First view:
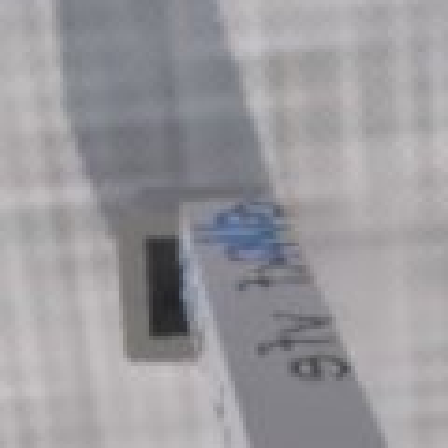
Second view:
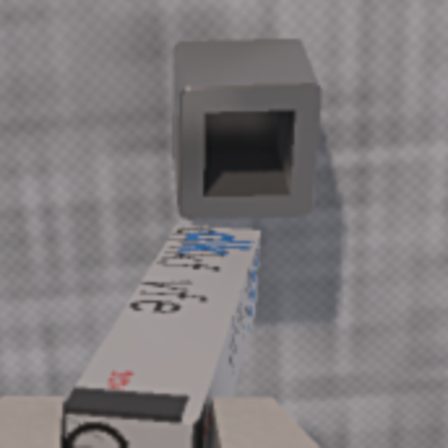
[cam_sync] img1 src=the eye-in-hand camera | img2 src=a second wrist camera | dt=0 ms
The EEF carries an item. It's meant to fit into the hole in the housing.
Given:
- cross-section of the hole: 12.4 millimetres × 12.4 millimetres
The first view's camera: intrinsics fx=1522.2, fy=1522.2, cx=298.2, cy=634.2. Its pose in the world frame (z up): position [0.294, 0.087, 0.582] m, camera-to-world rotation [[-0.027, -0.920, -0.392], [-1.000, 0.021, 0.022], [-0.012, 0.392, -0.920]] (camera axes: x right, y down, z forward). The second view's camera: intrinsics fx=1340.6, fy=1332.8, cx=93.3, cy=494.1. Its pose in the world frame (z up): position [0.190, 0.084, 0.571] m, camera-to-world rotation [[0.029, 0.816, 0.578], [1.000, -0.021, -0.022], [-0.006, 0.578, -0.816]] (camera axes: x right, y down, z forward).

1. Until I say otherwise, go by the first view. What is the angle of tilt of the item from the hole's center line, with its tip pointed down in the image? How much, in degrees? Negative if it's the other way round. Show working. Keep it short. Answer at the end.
Tip at (230, 246)
30 mm back along its center line: (269, 364)
If it were straight, that would be at (213, 297)
The difference has a component of 69.9 px down in the image
At about 10.66 px/mm, that's 69.9 / 10.66 = 6.6 mm
Its back end leans asin(6.6 / 30) = 13° that way, so its tip points up in the image
Answer: -13
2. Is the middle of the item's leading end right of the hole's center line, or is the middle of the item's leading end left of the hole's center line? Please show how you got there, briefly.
Tip at (230, 246), hole at (196, 286)
Gap along the axis ≈ 19.8 mm
Pushed straight in, it lands at (238, 221)
Its miss has a component of 43.7 px right
Scale that way ≈ 8.08 px/mm
Offset = 43.7 / 8.08 = 5.4 mm
Answer: right
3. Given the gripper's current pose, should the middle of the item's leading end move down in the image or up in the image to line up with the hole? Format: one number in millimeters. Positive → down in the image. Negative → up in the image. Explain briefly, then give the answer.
Tip at (230, 246), hole at (196, 286)
Gap along the axis ≈ 19.8 mm
Pushed straight in, it lands at (238, 221)
Its miss has a component of 65.7 px up in the image
Scale that way ≈ 8.24 px/mm
Offset = 65.7 / 8.24 = 8.0 mm
Answer: 8.0
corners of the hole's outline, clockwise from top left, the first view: (143, 237), (244, 234), (248, 335), (150, 337)
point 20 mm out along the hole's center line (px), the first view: (183, 318)
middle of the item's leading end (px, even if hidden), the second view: (216, 268)
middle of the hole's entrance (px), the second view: (248, 154)
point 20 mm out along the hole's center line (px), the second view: (262, 212)
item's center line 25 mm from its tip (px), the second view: (195, 317)
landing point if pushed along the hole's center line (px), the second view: (207, 207)
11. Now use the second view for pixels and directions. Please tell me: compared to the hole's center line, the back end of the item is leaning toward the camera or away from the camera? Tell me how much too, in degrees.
15° toward
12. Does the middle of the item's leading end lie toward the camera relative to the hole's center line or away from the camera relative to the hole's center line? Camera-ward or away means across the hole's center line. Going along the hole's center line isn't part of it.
away
